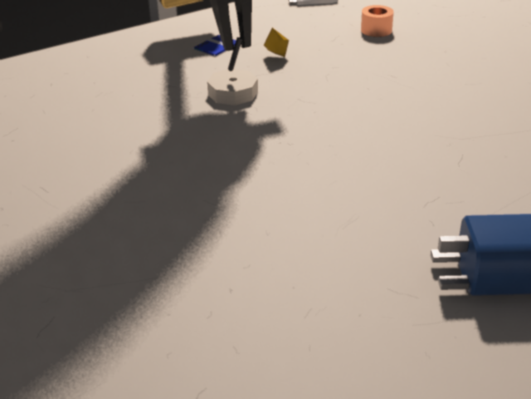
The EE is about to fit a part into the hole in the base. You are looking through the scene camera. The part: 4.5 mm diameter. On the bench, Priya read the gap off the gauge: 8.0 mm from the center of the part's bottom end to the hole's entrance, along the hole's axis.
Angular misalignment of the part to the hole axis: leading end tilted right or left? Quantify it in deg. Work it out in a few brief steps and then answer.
Leading end at [230, 71]
20 mm back along its center line: [237, 46]
If it were straight, that would be at [228, 46]
The difference has a component of 8.4 px right
At about 1.36 px/mm, that's 8.4 / 1.36 = 6.2 mm
Its upper end leans asin(6.2 / 20) = 18° that way, so its leading end points left
Answer: 18° left
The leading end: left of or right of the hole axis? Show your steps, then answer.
Leading end at [230, 71], hole at [233, 79]
Gap along the axis ≈ 8.0 mm
Pushed straight in, it lands at [230, 80]
Its miss has a component of 2.7 px left
Scale that way ≈ 1.32 px/mm
Offset = 2.7 / 1.32 = 2.0 mm
Answer: Left
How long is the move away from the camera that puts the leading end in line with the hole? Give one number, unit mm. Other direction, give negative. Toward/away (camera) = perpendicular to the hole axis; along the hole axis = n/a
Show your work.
Leading end at [230, 71], hole at [233, 79]
Gap along the axis ≈ 8.0 mm
Pushed straight in, it lands at [230, 80]
Its miss has a component of 1.2 px towards the camera
Scale that way ≈ 0.61 px/mm
Offset = 1.2 / 0.61 = 2.0 mm
Answer: 2.0
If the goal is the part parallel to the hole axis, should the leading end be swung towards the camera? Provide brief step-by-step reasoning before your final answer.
Leading end at [230, 71]
20 mm back along its center line: [237, 46]
If it were straight, that would be at [228, 46]
The difference has a component of 1.1 px away from the camera
At about 0.58 px/mm, that's 1.1 / 0.58 = 1.9 mm
Its upper end leans asin(1.9 / 20) = 5° that way, so its leading end points towards the camera
Answer: No
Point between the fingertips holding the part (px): [237, 48]
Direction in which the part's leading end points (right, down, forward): [-0.29, 0.84, 0.46]
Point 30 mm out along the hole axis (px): [231, 42]
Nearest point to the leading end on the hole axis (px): [232, 69]
